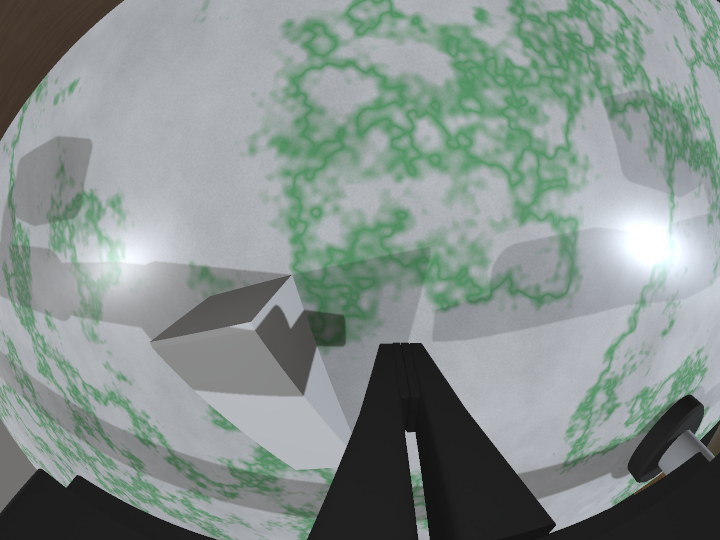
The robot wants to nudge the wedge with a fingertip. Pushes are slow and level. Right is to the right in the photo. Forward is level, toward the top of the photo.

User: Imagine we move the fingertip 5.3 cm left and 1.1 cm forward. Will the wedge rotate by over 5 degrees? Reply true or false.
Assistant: true

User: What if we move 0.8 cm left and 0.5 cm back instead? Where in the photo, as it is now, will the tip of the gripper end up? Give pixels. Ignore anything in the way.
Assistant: (373, 371)

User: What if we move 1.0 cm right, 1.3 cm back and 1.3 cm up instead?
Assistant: (430, 414)

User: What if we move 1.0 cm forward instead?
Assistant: (401, 332)
